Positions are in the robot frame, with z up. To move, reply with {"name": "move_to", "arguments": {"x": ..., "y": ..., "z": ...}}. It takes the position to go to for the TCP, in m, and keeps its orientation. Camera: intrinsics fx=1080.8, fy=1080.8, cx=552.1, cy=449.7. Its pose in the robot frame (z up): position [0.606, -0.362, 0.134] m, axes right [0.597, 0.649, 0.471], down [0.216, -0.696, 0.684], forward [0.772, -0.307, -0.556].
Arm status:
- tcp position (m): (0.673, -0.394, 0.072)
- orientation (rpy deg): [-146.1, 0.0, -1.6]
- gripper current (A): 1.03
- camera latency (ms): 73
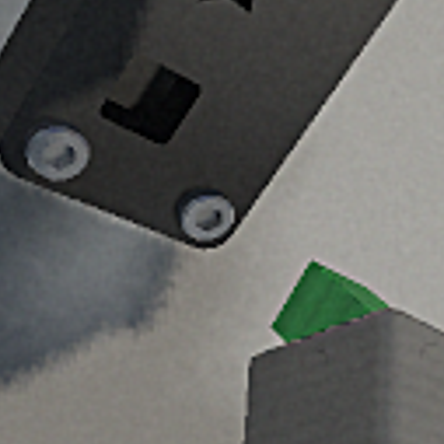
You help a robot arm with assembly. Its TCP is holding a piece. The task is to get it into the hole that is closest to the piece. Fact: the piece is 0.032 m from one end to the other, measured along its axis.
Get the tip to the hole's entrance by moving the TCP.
{"name": "move_to", "arguments": {"x": 0.667, "y": -0.397, "z": 0.032}}

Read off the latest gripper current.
1.03 A

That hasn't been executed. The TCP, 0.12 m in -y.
{"name": "move_to", "arguments": {"x": 0.673, "y": -0.514, "z": 0.072}}
